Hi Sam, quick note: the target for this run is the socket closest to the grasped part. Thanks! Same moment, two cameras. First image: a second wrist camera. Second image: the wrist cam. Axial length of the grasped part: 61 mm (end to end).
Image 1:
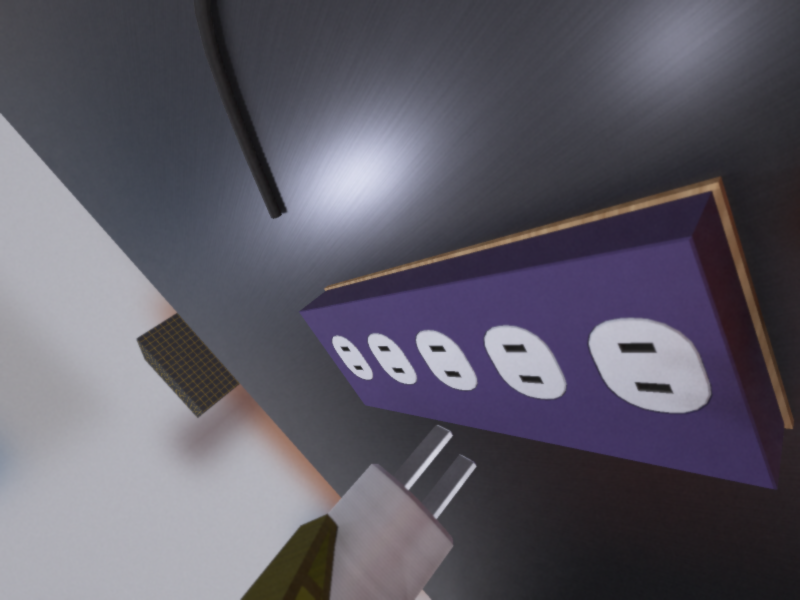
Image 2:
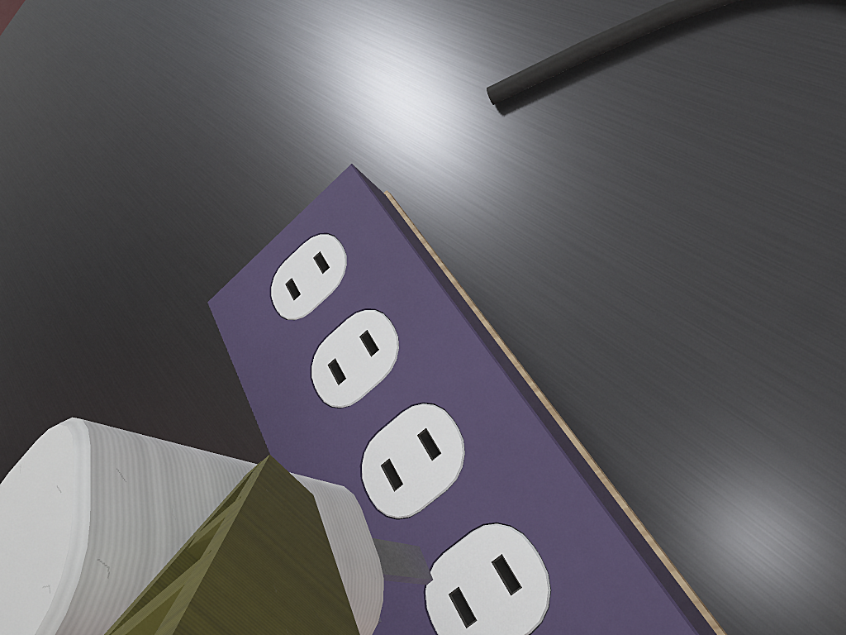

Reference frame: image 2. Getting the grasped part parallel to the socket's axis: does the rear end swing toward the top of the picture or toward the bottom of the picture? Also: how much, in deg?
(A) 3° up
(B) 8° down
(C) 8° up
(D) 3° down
B
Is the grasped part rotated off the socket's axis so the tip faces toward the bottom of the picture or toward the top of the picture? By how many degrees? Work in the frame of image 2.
down, 8°
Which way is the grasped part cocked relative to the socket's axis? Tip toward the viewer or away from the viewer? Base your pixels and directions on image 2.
toward
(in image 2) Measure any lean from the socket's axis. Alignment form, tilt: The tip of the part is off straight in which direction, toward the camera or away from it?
The tip is off straight by 8° toward the camera.
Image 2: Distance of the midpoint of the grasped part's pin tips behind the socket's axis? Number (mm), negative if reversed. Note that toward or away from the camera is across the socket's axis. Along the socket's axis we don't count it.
1.2
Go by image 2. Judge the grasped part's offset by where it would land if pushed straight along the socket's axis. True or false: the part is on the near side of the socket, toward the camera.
False
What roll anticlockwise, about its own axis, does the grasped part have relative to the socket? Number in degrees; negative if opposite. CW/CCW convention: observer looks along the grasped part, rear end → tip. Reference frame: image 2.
0
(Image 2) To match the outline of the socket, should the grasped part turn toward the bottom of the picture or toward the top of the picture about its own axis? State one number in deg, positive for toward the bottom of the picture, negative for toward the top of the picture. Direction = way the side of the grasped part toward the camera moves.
0
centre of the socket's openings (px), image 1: (522, 364)
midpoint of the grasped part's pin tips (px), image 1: (457, 444)
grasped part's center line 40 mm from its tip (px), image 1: (352, 575)
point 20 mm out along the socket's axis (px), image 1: (491, 409)
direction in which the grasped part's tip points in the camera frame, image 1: [0.67, -0.64, 0.37]
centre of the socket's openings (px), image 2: (484, 591)
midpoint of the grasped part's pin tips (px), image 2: (399, 586)
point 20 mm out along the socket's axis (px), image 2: (443, 598)
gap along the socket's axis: 34.0 mm
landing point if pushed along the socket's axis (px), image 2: (477, 576)
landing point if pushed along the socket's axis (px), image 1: (513, 363)
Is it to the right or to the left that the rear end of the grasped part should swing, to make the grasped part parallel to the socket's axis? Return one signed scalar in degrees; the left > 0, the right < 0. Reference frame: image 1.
-4
